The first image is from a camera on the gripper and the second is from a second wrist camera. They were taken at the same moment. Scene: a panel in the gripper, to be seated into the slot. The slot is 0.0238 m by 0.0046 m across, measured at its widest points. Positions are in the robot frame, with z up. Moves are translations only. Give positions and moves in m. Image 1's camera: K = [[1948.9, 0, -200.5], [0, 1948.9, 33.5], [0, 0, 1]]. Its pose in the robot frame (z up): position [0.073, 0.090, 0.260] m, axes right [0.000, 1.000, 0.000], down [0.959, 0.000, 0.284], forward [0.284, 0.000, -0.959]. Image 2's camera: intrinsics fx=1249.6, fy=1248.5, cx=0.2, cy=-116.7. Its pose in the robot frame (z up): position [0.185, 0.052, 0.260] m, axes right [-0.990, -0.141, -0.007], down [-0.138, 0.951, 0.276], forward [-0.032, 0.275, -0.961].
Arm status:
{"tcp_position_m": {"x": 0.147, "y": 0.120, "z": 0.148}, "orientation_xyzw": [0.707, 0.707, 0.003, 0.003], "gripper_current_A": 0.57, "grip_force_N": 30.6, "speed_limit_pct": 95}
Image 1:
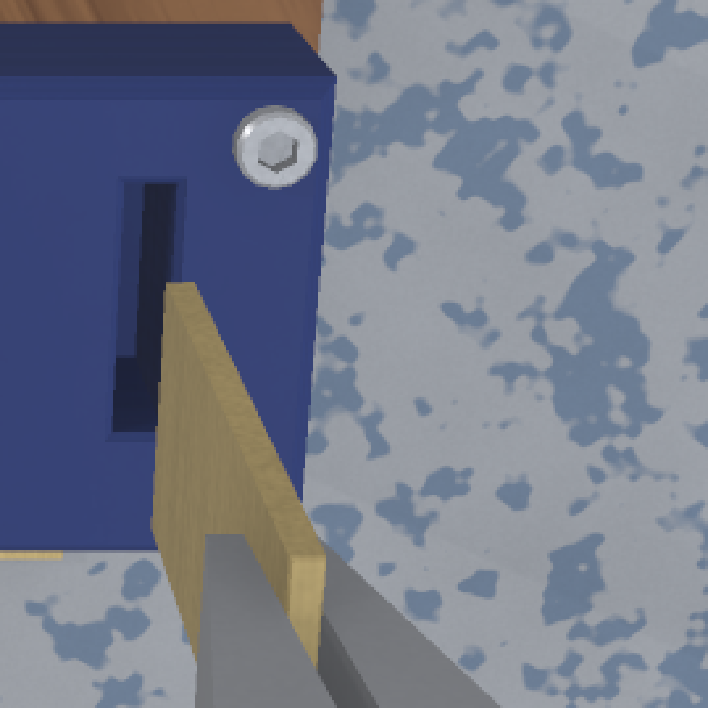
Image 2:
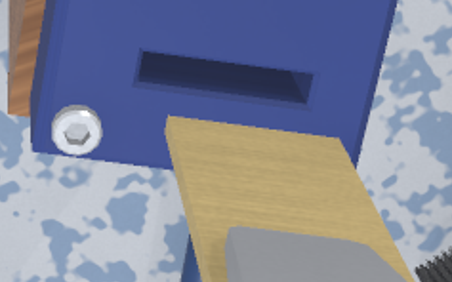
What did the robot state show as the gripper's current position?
{"x": 0.147, "y": 0.120, "z": 0.148}
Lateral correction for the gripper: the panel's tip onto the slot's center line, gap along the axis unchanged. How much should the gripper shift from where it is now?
{"x": 0.000, "y": 0.001, "z": 0.000}
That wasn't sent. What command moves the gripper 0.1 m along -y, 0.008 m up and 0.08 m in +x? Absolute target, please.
{"x": 0.227, "y": 0.020, "z": 0.156}
